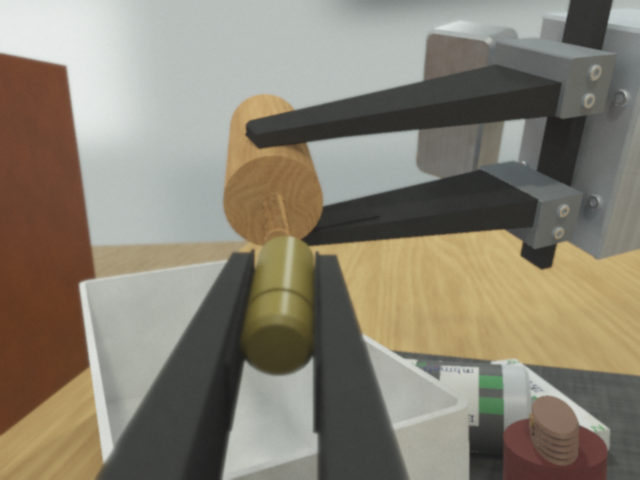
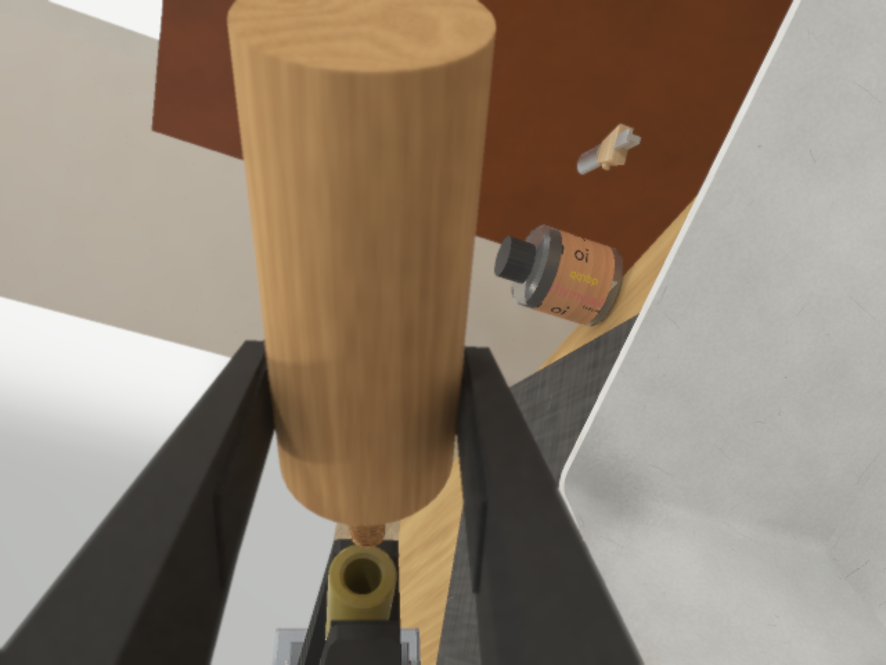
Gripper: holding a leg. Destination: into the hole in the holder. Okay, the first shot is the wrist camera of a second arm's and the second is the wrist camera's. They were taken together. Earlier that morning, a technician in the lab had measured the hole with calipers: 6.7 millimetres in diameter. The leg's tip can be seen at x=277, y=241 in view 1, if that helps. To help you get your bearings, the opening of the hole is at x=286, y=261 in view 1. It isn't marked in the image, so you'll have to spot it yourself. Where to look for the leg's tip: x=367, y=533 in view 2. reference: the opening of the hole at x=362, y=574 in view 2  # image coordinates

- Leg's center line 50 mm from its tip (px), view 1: x=269, y=162
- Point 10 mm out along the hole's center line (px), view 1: x=288, y=241
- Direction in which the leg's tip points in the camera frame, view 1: [0.11, 0.47, -0.87]
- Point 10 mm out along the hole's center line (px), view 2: x=366, y=547
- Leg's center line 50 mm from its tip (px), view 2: x=365, y=296
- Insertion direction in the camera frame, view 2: [-0.12, 0.66, 0.74]
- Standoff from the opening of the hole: 10.5 mm
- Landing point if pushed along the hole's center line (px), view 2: x=364, y=561
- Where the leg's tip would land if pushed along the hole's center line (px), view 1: x=274, y=262
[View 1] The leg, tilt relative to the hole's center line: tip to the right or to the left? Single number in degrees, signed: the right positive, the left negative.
6.7
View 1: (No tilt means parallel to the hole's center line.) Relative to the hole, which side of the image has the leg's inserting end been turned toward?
Right
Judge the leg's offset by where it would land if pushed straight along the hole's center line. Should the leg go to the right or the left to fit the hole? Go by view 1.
It should go to the right.
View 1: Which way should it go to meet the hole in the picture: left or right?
Right
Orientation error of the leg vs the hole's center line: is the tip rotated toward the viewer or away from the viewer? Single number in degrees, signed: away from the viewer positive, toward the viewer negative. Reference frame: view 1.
2.9
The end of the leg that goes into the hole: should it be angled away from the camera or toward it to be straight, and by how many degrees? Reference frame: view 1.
Toward the camera, 2.9°
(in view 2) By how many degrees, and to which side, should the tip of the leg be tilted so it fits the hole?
4.1° to the left
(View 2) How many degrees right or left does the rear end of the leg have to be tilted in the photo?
4.1° right.
